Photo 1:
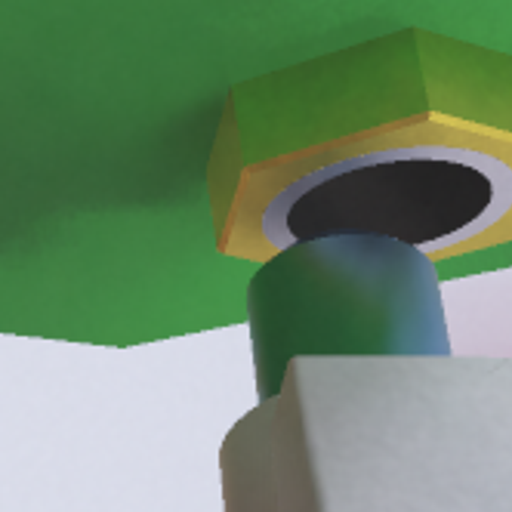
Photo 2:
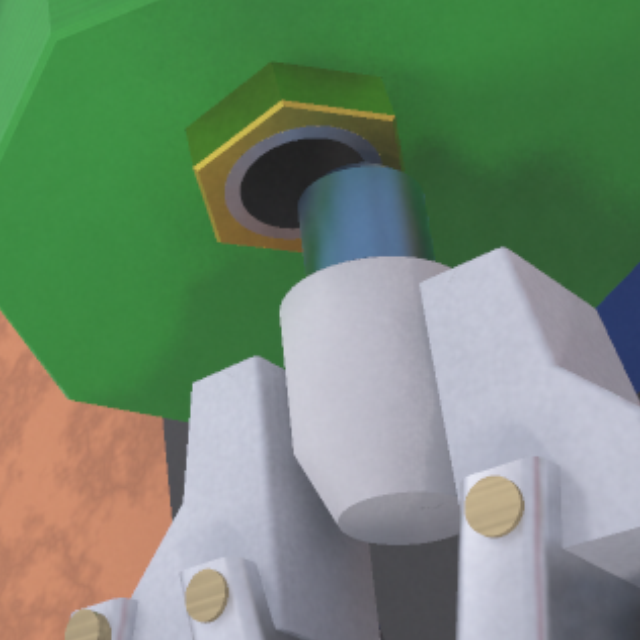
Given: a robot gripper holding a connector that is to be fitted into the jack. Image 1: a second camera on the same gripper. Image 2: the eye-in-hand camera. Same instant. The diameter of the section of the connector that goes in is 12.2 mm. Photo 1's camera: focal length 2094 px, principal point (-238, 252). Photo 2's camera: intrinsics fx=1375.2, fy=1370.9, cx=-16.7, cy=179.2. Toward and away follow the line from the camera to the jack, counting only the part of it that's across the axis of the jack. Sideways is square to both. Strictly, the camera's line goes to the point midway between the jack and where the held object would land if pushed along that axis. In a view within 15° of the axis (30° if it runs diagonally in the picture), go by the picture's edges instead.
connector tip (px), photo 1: (337, 267)
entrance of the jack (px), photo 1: (388, 207)
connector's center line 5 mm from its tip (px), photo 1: (346, 330)
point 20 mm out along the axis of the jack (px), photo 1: (443, 500)
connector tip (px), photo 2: (357, 188)
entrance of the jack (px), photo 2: (303, 184)
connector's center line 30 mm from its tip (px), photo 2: (398, 464)
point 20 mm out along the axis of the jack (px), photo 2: (345, 335)
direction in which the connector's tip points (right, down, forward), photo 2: [0.04, -0.81, 0.59]
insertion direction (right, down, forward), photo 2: [-0.02, -0.69, 0.72]
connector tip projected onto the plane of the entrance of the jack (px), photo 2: (353, 173)
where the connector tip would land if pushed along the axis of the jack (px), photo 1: (332, 239)

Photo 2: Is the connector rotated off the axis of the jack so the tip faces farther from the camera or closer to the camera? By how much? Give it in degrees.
closer, 7.9°

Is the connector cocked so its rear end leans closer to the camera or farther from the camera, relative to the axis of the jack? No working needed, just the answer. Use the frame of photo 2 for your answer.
farther

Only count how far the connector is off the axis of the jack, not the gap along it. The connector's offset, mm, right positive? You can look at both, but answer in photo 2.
5 mm

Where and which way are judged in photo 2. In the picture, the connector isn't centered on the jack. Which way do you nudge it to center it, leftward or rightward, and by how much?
Leftward, 5 mm

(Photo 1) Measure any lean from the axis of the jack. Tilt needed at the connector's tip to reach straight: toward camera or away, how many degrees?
Toward, 10.5°
